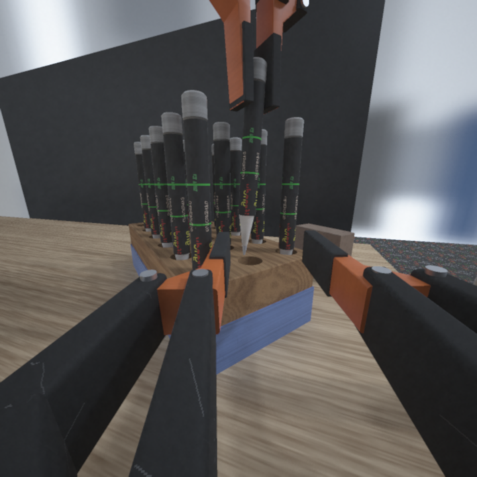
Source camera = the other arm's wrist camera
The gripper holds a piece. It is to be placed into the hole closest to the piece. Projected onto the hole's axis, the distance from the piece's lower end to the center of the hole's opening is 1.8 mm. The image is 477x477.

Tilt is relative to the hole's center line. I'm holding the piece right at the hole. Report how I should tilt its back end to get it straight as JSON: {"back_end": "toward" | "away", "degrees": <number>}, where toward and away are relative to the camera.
{"back_end": "toward", "degrees": 2}

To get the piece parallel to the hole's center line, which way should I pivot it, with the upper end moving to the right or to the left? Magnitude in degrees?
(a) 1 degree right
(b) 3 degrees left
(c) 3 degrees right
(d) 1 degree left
b

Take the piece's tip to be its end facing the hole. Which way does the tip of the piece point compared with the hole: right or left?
Left

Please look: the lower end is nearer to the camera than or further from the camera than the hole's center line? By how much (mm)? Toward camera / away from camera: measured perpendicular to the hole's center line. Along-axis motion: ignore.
6.1 mm further

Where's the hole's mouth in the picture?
(250, 260)

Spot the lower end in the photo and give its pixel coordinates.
(244, 254)

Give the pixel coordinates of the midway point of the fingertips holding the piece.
(254, 108)

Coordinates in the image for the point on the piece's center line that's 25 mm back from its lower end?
(246, 219)

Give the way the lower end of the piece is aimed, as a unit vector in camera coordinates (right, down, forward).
[-0.06, 0.97, 0.23]

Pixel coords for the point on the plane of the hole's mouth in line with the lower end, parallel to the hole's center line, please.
(244, 257)

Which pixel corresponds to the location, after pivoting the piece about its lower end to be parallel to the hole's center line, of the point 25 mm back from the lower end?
(244, 219)
